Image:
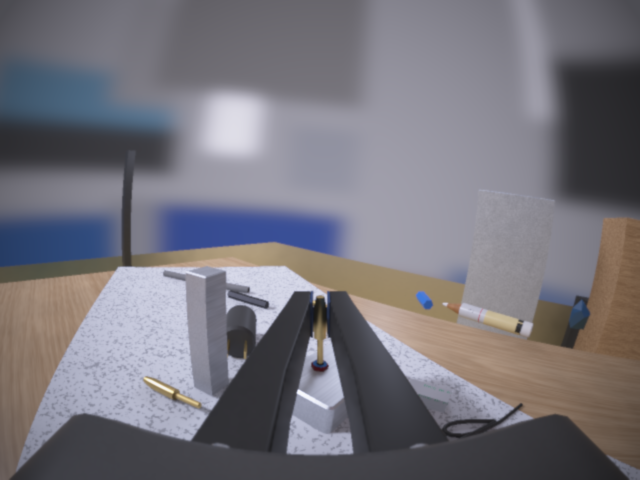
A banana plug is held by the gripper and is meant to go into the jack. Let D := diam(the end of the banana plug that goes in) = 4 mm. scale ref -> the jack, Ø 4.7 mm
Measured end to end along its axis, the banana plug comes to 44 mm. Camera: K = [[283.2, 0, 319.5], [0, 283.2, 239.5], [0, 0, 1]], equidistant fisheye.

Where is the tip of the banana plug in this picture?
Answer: (320, 362)
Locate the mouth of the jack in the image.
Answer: (320, 363)
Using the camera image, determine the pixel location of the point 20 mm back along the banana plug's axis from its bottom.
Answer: (320, 334)
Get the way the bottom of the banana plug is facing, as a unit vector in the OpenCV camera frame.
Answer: [0.00, 0.99, 0.14]
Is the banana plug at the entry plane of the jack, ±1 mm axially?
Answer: yes
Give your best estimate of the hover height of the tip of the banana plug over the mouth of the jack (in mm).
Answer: 0.3
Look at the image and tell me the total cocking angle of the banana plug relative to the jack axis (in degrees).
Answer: 5.3
